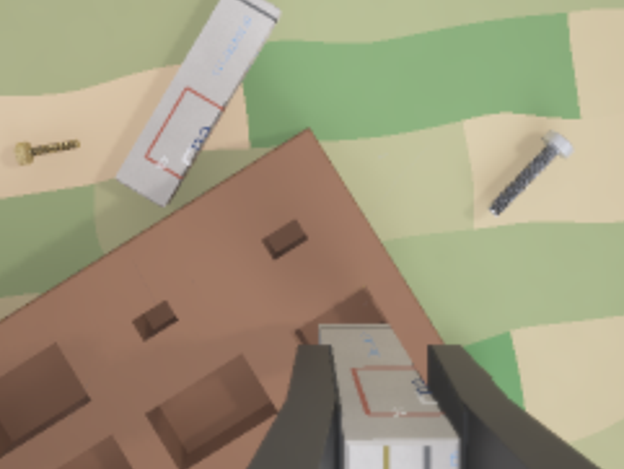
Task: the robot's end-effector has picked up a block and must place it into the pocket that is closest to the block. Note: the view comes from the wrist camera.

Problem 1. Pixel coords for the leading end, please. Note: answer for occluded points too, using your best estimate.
(353, 341)

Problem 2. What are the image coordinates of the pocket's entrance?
(342, 331)

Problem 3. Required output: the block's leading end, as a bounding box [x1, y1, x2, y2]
[320, 325, 386, 357]

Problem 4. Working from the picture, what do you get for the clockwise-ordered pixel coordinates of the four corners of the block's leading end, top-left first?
(320, 326), (386, 325), (386, 356), (320, 357)

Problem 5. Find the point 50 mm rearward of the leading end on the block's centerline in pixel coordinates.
(383, 419)

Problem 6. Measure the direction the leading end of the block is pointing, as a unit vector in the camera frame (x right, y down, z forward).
[-0.02, 0.05, 1.00]

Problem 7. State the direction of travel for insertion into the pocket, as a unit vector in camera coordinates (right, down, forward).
[0.02, 0.02, 1.00]

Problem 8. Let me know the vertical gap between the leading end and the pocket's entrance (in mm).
10.8 mm

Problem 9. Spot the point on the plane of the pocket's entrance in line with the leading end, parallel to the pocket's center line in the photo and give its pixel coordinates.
(350, 328)

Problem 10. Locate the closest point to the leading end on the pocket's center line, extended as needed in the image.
(344, 344)

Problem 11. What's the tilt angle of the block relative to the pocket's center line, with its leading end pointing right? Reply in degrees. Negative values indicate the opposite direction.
-3

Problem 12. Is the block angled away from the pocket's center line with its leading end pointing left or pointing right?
left

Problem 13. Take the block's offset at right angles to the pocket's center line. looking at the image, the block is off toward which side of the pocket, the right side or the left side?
the right side

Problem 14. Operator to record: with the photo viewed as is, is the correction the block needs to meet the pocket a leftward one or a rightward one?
Leftward

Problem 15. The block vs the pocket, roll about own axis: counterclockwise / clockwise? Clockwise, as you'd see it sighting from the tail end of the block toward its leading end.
clockwise
